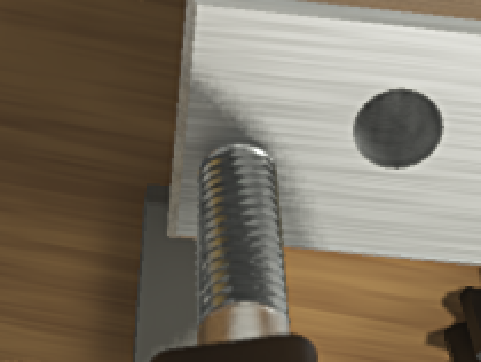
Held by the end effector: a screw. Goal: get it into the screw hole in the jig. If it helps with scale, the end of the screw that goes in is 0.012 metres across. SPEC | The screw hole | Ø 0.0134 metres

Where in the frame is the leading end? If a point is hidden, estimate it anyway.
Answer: (237, 172)

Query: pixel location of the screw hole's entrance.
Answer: (398, 129)

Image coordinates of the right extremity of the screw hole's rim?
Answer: (443, 124)

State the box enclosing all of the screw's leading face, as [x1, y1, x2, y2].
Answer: [198, 143, 276, 199]

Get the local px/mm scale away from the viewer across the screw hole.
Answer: 6.0

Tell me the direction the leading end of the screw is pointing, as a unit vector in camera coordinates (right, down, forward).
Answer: [-0.05, -0.66, 0.75]

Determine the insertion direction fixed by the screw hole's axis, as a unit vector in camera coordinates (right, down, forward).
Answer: [0.00, -0.46, 0.89]

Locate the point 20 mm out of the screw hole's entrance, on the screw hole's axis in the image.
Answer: (417, 202)

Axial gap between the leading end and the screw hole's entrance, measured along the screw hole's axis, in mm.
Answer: 2 mm

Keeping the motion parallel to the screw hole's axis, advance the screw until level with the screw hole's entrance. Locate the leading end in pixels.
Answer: (237, 164)

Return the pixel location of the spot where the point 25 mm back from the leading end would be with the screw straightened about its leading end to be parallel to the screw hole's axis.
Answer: (232, 273)

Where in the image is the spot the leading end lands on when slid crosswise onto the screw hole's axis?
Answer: (400, 137)

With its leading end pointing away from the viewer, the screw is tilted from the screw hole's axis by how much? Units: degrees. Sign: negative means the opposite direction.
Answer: -14

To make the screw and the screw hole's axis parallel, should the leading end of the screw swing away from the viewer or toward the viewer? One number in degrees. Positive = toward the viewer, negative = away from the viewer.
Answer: -14

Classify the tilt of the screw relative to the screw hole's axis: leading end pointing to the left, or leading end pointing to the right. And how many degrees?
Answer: left, 1 degree

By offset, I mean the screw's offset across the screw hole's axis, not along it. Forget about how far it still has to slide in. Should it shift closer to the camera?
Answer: Yes

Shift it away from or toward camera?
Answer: Toward
